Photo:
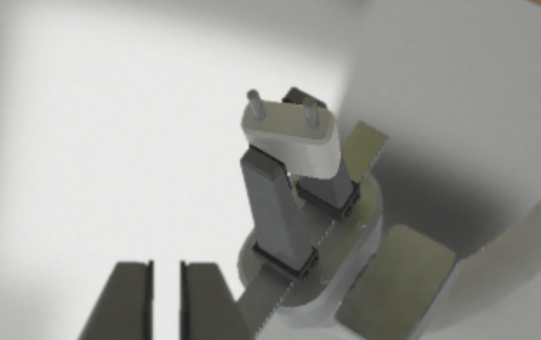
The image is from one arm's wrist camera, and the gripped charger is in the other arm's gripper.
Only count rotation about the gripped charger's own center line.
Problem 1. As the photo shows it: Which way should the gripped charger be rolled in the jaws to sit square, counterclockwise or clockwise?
clockwise
